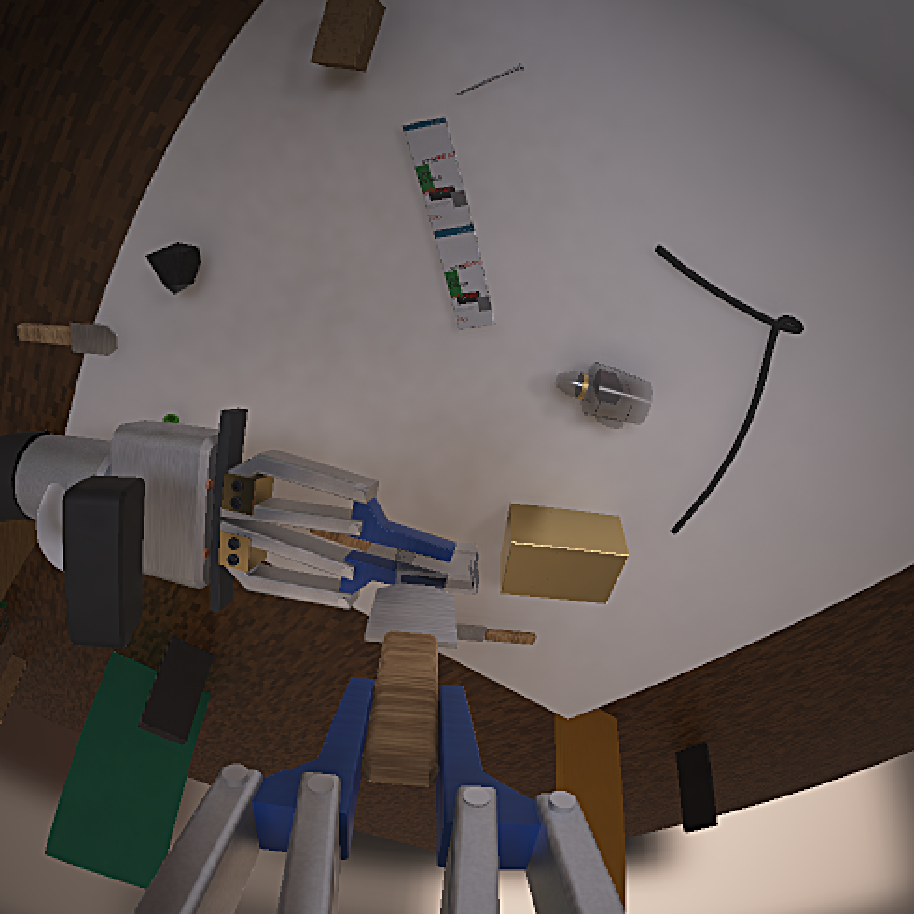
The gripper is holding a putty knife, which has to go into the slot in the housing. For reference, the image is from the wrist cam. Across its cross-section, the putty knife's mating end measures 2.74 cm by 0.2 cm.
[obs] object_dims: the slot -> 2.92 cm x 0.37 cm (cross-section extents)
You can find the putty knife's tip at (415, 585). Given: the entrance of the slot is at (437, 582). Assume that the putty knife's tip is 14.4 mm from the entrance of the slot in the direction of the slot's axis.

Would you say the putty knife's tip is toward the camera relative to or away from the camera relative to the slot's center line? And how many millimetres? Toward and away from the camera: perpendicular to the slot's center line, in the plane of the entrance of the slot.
4.1 mm toward

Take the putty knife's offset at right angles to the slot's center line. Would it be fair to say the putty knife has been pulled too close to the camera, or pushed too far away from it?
pulled

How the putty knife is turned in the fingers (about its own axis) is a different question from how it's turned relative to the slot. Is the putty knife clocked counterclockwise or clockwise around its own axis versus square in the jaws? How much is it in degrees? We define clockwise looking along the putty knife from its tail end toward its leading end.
0°

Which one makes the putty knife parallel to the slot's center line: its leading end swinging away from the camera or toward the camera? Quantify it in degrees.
1° toward

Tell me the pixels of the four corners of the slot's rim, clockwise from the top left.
(401, 574), (474, 581), (472, 590), (400, 582)

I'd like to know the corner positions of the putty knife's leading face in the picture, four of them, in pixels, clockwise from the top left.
(400, 583), (431, 585), (431, 588), (400, 585)

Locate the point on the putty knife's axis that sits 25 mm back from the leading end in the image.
(413, 614)

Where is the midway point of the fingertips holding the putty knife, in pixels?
(405, 703)

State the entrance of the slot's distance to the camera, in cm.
20.8 cm

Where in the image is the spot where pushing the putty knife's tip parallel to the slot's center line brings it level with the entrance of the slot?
(417, 571)
